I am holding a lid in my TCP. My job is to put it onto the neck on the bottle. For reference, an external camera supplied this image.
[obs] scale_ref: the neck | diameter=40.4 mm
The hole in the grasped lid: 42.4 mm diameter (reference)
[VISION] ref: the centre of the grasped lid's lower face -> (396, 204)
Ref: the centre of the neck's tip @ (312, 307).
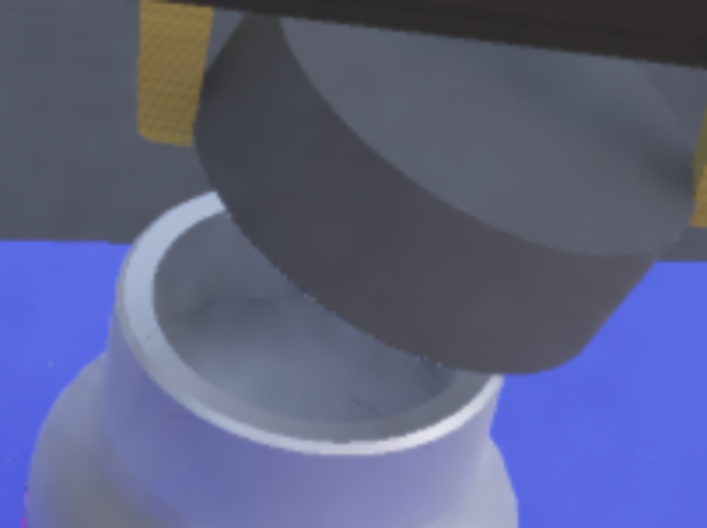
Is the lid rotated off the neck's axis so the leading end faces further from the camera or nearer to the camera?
Nearer

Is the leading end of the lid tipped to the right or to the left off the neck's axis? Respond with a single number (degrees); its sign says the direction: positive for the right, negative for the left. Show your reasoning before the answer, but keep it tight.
Leading end at (396, 204)
10 mm back along its center line: (448, 134)
If it were straight, that would be at (413, 129)
The difference has a component of 35.7 px to the right
At about 10.47 px/mm, that's 35.7 / 10.47 = 3.4 mm
Its top leans asin(3.4 / 10) = 20° that way, so its leading end points to the left
=> -20
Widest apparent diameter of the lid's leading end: 468 px
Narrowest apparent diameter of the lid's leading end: 241 px
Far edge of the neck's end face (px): (339, 188)
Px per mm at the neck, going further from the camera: 6.5
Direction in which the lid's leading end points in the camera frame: [-0.37, 0.70, 0.62]
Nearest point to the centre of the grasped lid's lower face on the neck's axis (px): (335, 197)
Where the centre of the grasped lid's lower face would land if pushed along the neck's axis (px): (371, 314)
